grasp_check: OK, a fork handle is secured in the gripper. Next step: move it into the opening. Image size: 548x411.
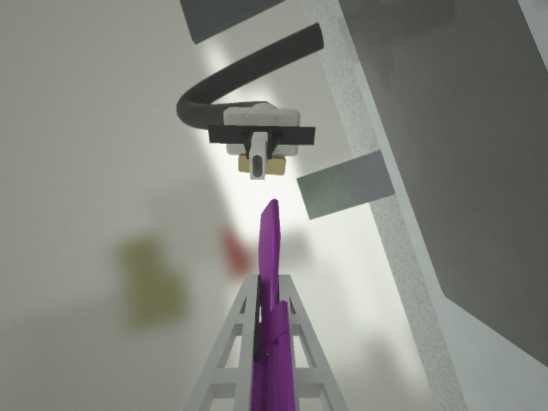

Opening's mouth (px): (257, 166)
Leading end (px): (269, 205)
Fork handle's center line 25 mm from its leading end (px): (269, 229)
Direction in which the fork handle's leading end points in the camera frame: [-0.01, -0.48, 0.88]
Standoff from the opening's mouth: 50.7 mm
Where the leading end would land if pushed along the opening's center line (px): (269, 175)
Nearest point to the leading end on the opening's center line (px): (252, 195)
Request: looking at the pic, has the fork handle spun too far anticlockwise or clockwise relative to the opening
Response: clockwise
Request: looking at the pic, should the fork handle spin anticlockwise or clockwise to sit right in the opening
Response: anticlockwise
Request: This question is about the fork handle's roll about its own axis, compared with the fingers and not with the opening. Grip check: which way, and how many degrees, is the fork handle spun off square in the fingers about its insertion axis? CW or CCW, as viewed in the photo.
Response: CW 32°
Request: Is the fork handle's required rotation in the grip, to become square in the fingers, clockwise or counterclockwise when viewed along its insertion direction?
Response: Counterclockwise
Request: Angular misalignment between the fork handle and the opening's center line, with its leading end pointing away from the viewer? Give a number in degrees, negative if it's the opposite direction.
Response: 0
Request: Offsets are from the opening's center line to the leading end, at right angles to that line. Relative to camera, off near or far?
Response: Far
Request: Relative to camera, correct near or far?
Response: Near
